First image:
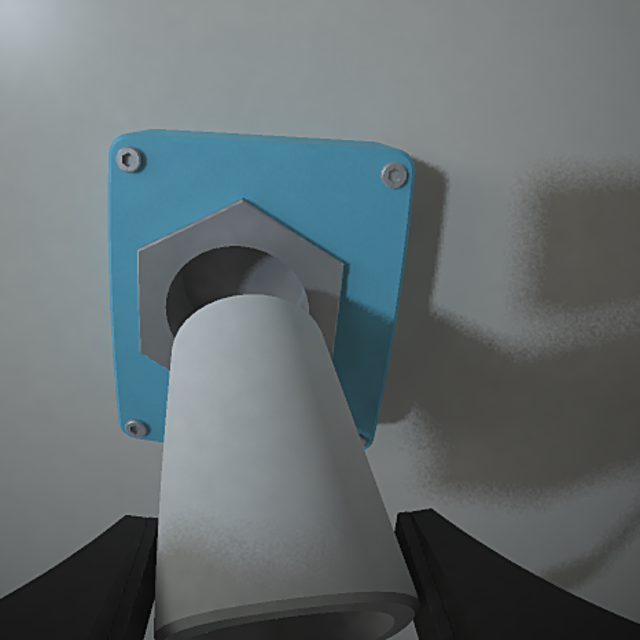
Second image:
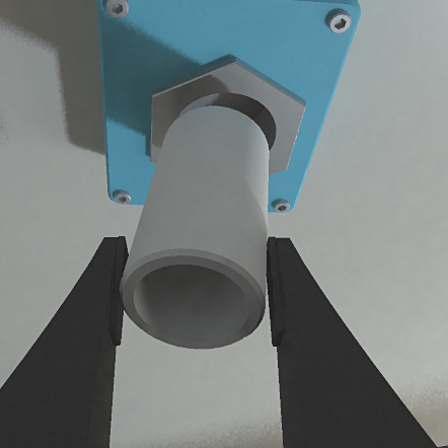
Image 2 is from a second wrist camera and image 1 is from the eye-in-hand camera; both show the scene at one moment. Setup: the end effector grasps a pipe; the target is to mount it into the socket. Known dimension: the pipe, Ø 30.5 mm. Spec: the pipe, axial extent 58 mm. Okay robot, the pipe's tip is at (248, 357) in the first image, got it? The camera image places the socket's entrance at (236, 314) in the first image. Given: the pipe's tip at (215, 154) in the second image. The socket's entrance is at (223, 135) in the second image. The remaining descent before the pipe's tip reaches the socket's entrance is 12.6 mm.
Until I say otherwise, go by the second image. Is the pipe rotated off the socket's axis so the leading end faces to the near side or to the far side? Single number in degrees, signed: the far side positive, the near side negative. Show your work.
If it were straight, the pipe would be seen about 43° from end-on
It's seen about 33° from end-on
Its back end leans 43 - 33 = 10° to the near side, so its leading end points to the far side
Final answer: 10
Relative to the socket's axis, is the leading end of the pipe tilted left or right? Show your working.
Leading end at (215, 154)
50 mm back along its center line: (194, 279)
If it were straight, that would be at (220, 304)
The difference has a component of 23.6 px left
At about 4.5 px/mm, that's 23.6 / 4.5 = 5.2 mm
Its back end leans asin(5.2 / 50) = 6° that way, so its leading end points right
Final answer: right
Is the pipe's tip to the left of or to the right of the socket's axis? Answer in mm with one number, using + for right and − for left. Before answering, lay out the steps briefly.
Leading end at (215, 154), socket at (223, 135)
Gap along the axis ≈ 12.6 mm
Pushed straight in, it lands at (214, 125)
Its miss has a component of 9.4 px left
Scale that way ≈ 3.29 px/mm
Offset = 9.4 / 3.29 = 2.9 mm
Final answer: -2.9
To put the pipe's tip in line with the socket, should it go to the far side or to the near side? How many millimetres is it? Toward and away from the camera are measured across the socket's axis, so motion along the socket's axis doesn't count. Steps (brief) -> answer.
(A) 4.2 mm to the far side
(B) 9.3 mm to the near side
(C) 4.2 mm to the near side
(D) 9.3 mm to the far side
The second image: leading end at (215, 154), socket at (223, 135)
The first image: leading end at (248, 357), socket at (236, 314)
Let g be the gap along the axis, d the offset away from the second image's camera, and s the offset to the right in the second image
s ≈ -2.9 mm
In the second image it looks 5.0 mm out along the axis: 0.65 g + 0.76 d + 0.01 s = 5.0
In the first image it looks 8.4 mm out along the axis: 0.43 g - 0.87 d + 0.24 s = 8.4
Solving: g = 12.7 mm, d = -4.2 mm
Final answer: A
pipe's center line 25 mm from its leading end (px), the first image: (261, 453)
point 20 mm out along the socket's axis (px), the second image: (226, 182)
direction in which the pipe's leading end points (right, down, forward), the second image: [0.13, -0.65, 0.75]
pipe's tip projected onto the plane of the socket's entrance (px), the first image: (251, 329)
